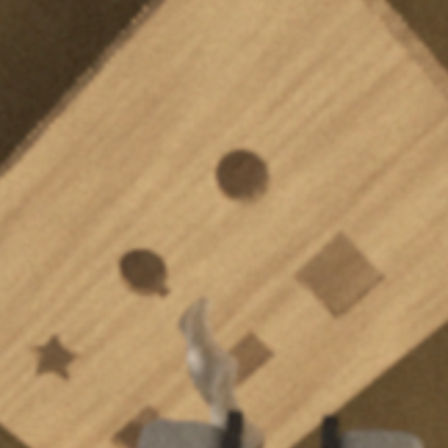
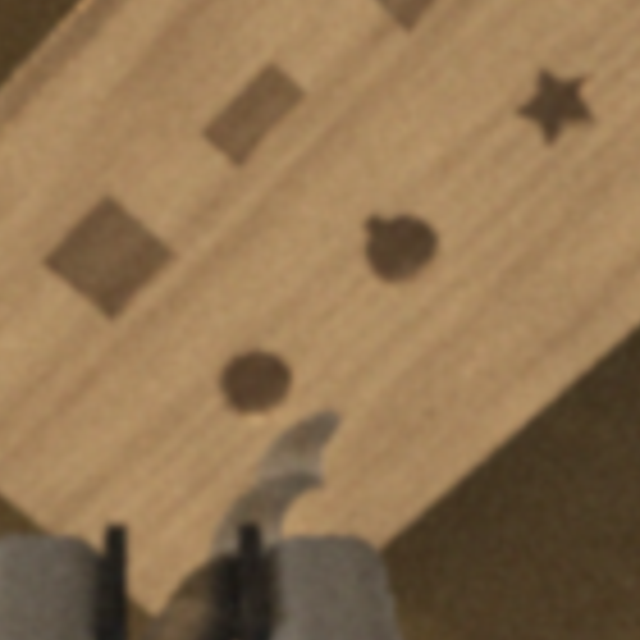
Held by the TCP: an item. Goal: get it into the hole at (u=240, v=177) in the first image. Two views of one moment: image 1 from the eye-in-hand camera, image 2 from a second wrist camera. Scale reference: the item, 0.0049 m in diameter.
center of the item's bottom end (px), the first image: (194, 314)
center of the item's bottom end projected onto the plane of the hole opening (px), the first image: (210, 234)
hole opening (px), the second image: (257, 385)
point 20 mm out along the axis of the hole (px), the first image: (230, 244)
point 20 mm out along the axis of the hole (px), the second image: (266, 503)
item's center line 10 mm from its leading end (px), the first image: (213, 368)
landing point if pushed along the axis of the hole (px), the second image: (300, 309)
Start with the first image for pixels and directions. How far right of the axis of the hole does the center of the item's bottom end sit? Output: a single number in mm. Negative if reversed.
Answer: -2.4
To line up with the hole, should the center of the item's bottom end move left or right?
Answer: right
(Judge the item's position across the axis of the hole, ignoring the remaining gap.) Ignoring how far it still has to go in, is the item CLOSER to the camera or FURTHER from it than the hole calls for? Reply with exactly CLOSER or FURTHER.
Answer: FURTHER
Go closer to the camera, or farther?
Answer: Closer.
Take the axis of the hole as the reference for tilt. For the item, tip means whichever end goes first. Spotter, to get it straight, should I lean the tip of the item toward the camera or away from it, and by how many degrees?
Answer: Away from the camera, 4°
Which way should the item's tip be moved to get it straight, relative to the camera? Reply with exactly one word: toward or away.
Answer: away
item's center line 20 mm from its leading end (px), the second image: (251, 541)
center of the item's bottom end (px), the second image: (316, 433)
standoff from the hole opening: 22.0 mm
